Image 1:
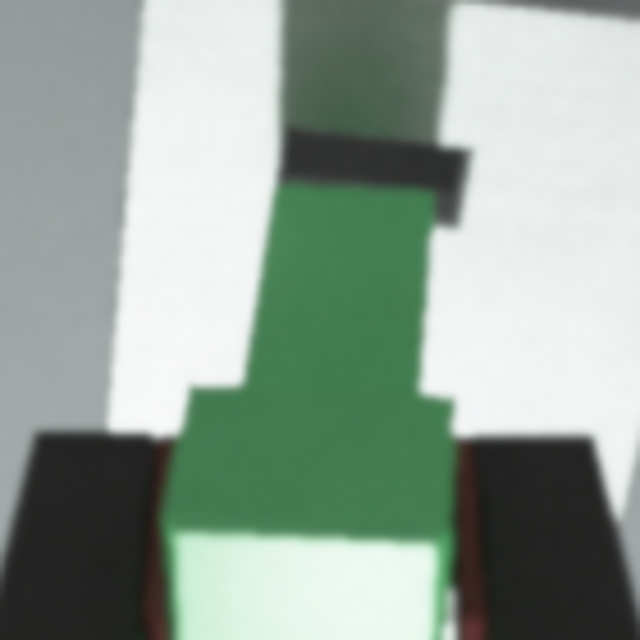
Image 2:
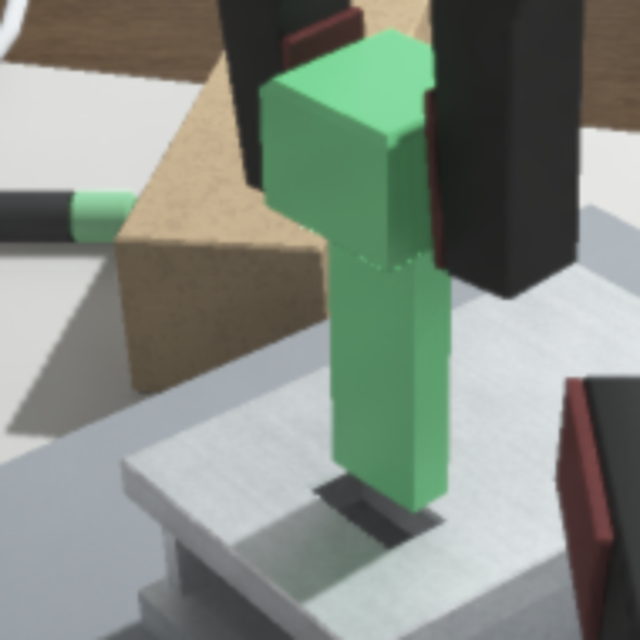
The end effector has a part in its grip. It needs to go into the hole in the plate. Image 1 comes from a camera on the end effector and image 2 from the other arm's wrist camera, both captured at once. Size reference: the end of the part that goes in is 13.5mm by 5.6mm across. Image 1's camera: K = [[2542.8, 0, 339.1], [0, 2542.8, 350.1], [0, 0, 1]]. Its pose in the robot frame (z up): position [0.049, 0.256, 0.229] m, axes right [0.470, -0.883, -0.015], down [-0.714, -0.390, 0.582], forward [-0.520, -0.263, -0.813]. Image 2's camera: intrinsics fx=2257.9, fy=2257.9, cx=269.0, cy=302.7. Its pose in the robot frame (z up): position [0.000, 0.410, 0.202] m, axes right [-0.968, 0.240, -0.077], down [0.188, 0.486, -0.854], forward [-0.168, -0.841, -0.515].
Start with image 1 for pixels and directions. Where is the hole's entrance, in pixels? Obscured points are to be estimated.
(372, 179)
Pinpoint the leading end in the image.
(353, 216)
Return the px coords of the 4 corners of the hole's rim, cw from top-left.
(286, 131), (468, 151), (455, 225), (277, 206)
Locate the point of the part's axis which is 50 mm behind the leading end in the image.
(306, 622)
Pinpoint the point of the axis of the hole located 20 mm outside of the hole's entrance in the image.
(371, 314)
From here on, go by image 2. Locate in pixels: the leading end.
(389, 476)
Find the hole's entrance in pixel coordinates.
(374, 503)
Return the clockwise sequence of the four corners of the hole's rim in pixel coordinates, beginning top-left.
(309, 486), (360, 462), (441, 520), (389, 547)
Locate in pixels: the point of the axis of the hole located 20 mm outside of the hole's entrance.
(365, 359)
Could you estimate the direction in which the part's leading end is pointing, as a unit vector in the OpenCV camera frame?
[0.03, 0.84, 0.54]
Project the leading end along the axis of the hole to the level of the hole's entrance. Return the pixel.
(391, 504)
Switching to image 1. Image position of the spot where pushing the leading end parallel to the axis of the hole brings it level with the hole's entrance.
(353, 190)
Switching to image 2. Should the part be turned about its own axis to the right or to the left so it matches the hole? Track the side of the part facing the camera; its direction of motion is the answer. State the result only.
Left
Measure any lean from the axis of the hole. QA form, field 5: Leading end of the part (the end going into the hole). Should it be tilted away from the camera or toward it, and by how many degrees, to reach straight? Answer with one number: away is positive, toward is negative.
-2°
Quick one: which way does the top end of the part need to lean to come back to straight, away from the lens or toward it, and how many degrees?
Away from the lens, 2°
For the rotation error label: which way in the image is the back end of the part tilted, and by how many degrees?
Right, 3°
